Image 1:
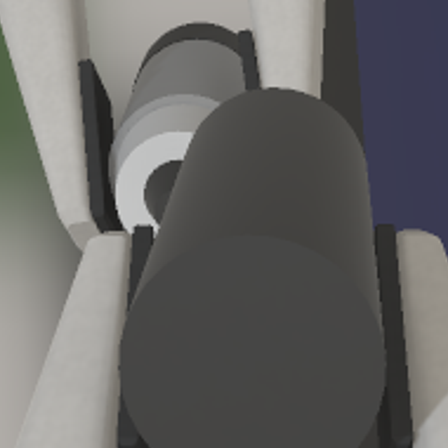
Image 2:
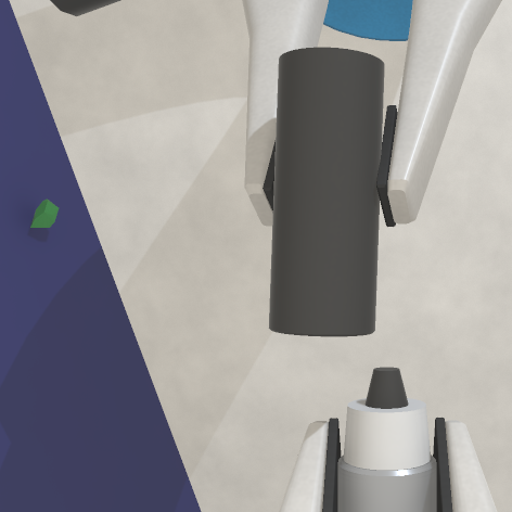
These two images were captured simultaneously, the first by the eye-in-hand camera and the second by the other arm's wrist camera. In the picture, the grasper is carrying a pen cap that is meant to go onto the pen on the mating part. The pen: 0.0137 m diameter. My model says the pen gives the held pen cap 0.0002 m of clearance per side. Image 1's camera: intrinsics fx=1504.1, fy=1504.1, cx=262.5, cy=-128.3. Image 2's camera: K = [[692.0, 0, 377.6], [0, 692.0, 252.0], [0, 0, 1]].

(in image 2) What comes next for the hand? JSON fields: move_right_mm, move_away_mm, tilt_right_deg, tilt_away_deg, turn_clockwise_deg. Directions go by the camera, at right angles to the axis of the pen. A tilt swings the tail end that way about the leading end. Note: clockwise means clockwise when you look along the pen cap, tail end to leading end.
{"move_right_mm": 9.9, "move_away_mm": 2.8, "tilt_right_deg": -2, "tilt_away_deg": 1, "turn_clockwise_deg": 0}
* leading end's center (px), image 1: (275, 177)
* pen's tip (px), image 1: (176, 212)
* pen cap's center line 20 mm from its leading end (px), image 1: (265, 252)
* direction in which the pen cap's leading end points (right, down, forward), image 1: [0.04, -0.07, 1.00]
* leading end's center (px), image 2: (322, 330)
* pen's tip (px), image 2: (386, 369)
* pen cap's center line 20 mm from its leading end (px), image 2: (326, 199)
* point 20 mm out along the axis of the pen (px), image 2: (385, 241)
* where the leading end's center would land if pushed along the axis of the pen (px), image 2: (322, 372)
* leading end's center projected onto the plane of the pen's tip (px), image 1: (274, 158)
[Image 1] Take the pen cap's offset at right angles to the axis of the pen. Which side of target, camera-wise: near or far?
Near.
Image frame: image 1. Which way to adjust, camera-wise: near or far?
Far.
